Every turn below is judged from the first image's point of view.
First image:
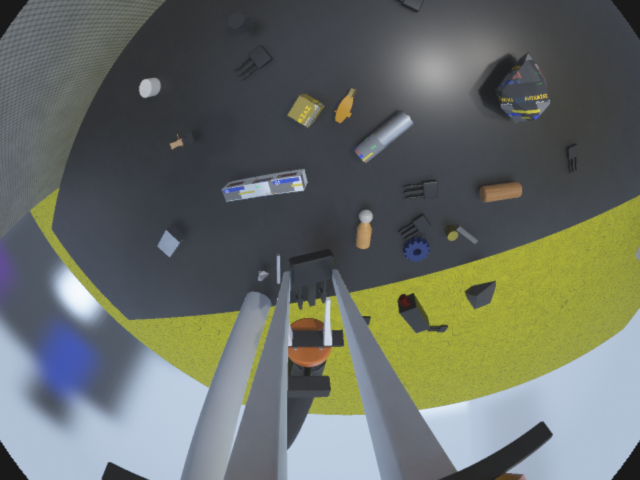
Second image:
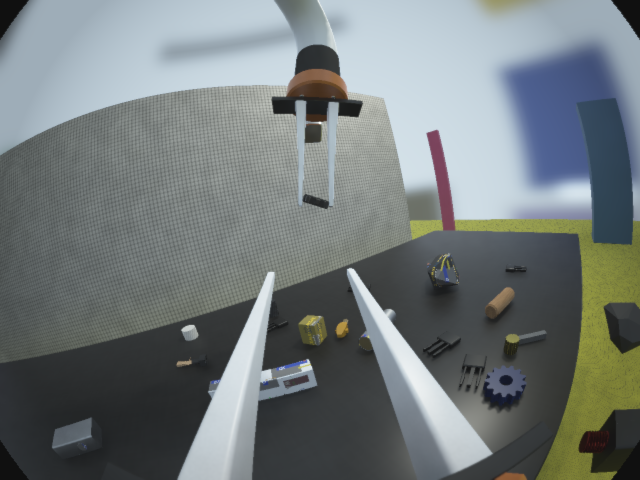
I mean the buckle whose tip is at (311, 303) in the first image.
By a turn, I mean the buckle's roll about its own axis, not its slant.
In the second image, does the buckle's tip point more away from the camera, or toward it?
Toward
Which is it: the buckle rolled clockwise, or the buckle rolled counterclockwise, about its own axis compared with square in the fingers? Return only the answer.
Counterclockwise
